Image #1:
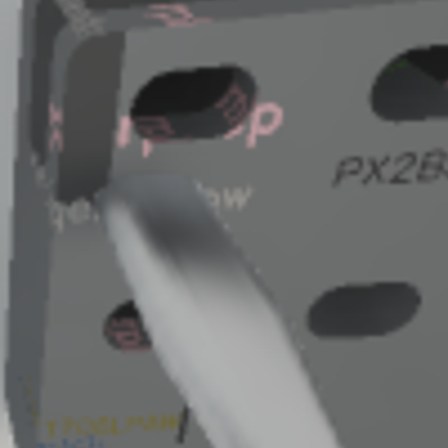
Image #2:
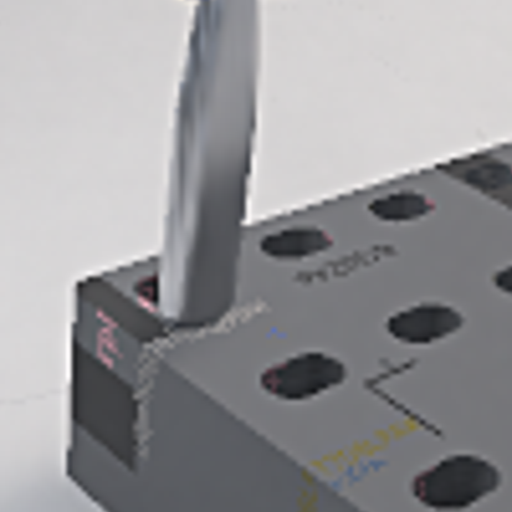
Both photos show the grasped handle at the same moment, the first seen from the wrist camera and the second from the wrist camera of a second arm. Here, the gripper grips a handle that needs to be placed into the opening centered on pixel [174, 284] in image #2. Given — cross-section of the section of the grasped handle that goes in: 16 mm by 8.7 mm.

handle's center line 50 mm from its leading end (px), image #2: (219, 79)
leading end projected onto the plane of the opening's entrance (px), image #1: (143, 190)
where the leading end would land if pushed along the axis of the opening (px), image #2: (194, 321)
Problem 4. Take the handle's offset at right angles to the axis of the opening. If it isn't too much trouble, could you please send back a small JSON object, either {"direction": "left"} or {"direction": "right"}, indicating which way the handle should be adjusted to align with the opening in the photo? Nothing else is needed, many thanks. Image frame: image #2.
{"direction": "left"}
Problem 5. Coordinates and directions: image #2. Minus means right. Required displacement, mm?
4.5 mm
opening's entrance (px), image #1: (193, 105)
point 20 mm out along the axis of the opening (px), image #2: (183, 195)
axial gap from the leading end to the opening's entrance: 0.2 mm
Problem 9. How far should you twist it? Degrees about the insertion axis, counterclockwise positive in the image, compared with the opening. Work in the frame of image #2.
+5
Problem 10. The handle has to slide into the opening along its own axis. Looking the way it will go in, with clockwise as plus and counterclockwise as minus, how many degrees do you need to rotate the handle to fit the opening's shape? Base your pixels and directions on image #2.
-5°
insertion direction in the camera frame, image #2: [-0.13, 0.85, 0.51]
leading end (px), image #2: (194, 320)
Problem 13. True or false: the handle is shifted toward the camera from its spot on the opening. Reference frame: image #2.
True
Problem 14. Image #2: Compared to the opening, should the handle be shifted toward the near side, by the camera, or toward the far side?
Toward the far side, 13.1 mm.
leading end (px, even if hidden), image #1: (143, 190)
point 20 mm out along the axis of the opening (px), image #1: (235, 158)
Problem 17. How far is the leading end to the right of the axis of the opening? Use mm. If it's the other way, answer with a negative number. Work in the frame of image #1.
-3.9
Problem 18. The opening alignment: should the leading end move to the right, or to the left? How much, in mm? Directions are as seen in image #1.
right, 3.9 mm
